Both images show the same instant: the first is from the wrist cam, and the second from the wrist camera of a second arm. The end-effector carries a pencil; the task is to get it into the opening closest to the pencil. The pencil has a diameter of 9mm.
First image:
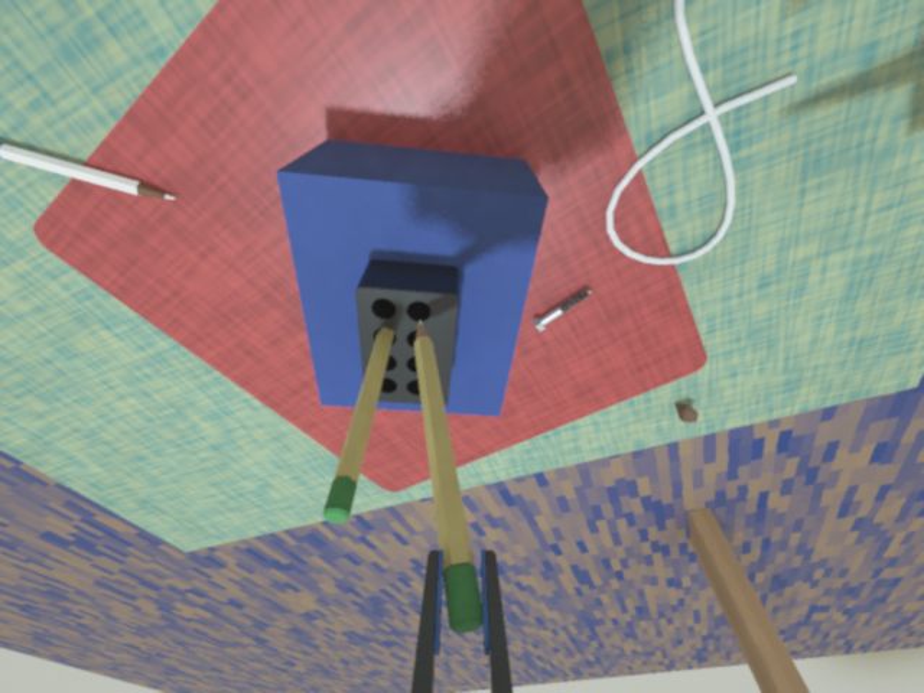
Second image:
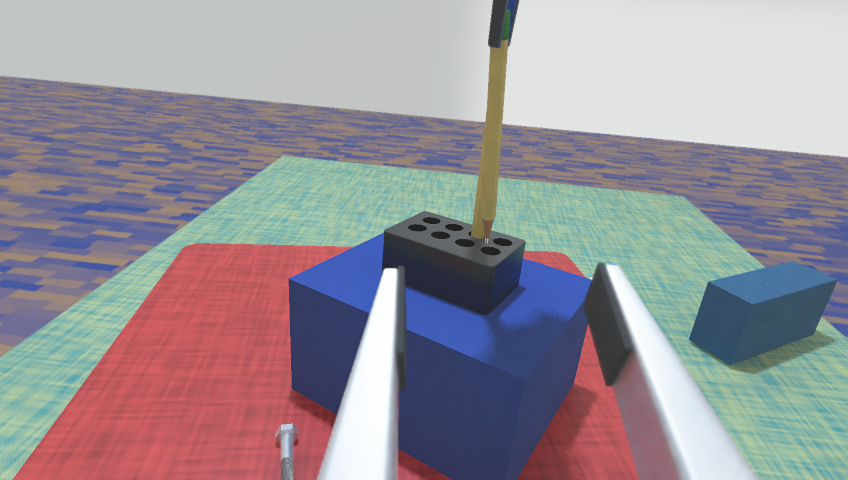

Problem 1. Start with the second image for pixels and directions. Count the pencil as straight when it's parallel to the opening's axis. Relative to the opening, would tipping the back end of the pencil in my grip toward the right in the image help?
Yes
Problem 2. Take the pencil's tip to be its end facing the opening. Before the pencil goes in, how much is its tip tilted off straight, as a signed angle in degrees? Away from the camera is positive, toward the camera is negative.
+9°
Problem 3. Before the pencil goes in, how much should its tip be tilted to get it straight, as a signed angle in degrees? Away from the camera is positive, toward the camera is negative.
-9°
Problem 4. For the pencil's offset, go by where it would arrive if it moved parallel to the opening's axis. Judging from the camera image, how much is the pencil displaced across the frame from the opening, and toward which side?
3.1 mm toward the left
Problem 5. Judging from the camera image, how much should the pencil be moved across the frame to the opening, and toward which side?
3.1 mm toward the right
